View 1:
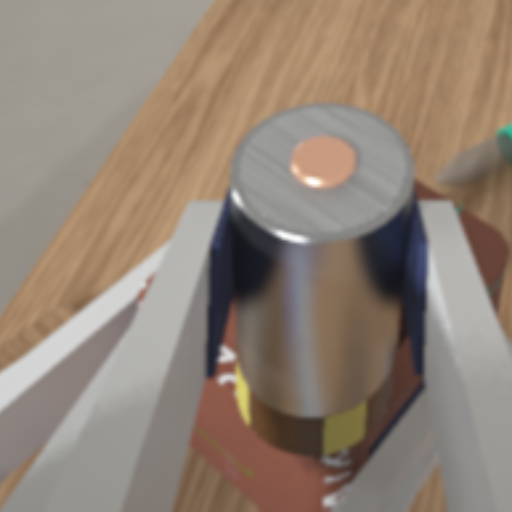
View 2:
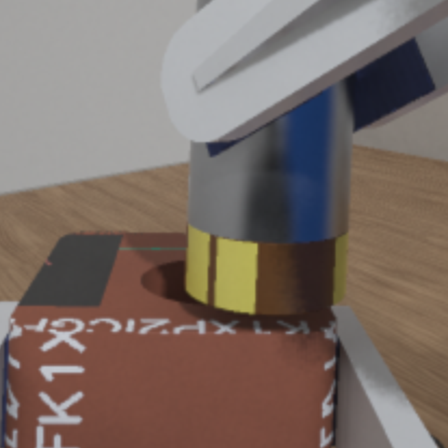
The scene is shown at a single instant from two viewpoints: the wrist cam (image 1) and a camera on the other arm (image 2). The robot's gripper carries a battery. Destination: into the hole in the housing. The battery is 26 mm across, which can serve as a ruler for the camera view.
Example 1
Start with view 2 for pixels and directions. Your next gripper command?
Move the battery 9 mm left and 16 mm farther from the camera. Then push it straight in.
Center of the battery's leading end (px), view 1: [315, 378]
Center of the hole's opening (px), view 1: [344, 303]
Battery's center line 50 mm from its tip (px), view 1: [323, 164]
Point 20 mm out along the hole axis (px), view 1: [348, 230]
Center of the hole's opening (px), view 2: [215, 280]
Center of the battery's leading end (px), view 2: [265, 287]
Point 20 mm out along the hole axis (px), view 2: [219, 170]
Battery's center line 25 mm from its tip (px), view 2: [271, 133]
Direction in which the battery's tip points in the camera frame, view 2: [-0.04, 1.00, 0.00]
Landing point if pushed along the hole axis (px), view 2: [263, 312]
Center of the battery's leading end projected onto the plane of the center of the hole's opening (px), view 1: [315, 392]
